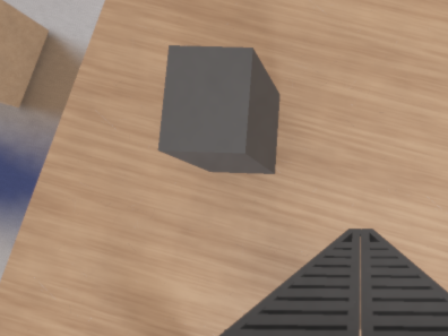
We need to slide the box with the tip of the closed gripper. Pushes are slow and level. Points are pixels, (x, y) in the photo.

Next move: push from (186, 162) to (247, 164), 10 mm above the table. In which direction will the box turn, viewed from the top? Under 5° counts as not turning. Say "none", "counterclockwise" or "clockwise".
counterclockwise

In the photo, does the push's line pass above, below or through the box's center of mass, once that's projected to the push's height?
Below it

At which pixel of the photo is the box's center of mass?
(228, 118)

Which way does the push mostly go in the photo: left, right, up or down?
right
